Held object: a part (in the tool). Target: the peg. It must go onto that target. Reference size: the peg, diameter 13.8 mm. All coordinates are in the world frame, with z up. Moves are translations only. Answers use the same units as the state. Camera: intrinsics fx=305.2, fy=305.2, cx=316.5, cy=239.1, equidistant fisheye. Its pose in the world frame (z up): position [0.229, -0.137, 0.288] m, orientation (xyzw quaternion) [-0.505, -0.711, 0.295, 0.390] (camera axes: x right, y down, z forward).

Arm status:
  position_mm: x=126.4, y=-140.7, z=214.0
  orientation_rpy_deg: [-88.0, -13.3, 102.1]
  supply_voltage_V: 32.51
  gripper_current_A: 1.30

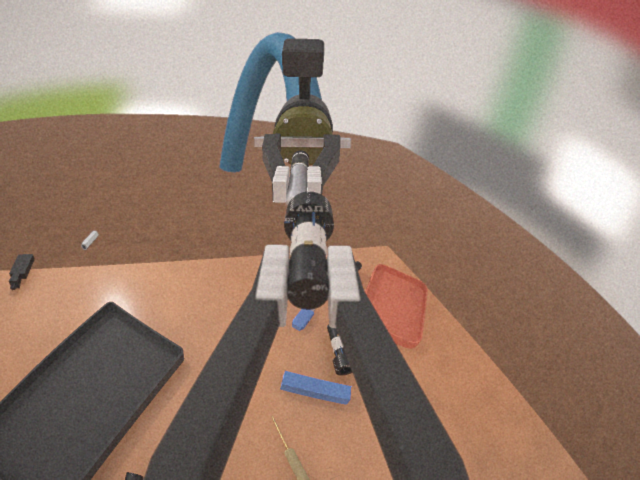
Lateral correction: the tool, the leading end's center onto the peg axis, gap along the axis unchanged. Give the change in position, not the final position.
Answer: x=1.0, y=-5.7, z=-12.2
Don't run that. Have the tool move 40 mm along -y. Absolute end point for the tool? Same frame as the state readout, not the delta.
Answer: x=126.4, y=-180.7, z=214.0
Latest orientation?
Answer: [-88.0, -13.3, 102.1]
